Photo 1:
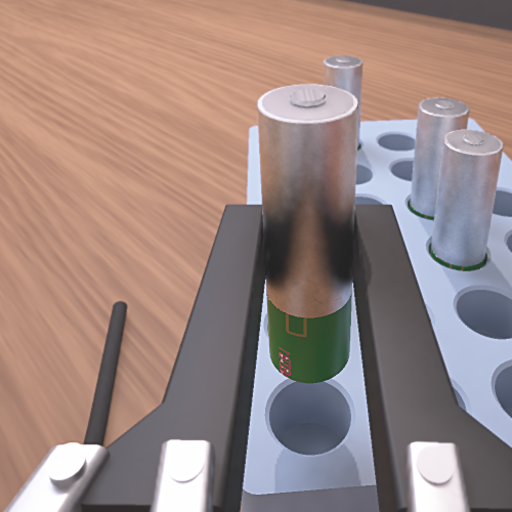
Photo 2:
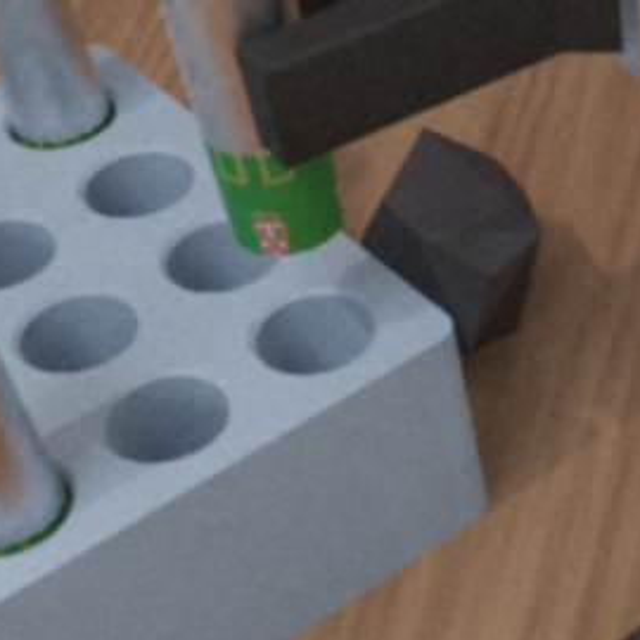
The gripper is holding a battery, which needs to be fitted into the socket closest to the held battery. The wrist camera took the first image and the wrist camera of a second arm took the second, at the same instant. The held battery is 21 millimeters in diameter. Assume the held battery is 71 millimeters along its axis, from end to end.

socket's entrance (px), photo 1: (310, 411)
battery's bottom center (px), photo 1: (309, 349)
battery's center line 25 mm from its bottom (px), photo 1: (309, 273)
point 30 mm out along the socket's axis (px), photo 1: (309, 332)
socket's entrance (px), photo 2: (314, 329)
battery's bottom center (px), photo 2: (289, 220)
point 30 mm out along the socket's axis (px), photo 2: (277, 199)
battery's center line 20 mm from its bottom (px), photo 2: (262, 123)
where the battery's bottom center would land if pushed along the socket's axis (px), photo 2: (319, 328)
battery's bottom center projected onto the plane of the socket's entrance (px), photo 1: (309, 415)
